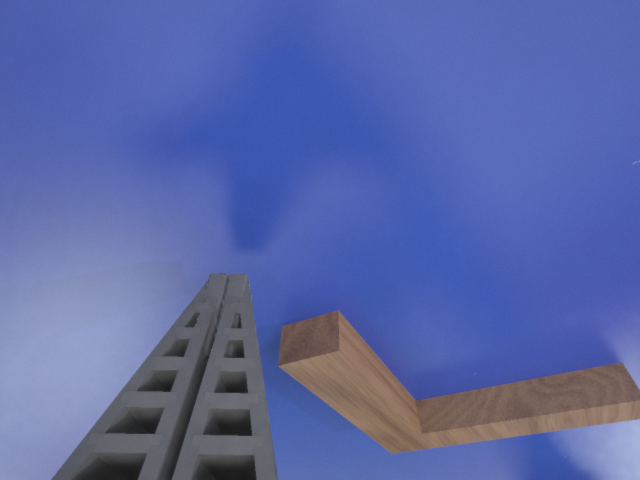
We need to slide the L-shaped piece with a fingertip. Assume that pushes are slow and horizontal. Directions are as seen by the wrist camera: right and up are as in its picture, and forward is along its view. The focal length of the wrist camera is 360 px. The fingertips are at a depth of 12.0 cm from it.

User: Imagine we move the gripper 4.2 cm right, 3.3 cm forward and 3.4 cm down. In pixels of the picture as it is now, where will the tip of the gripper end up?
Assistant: [350, 360]

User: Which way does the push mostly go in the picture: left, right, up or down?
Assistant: right

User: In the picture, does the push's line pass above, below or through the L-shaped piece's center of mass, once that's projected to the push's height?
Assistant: Through it

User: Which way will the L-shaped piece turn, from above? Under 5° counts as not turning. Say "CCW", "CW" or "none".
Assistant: none

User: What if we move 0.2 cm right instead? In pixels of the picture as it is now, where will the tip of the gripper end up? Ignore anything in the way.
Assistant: [239, 290]

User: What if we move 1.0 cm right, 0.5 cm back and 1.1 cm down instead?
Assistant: [261, 327]

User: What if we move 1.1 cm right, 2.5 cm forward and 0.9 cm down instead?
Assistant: [275, 303]
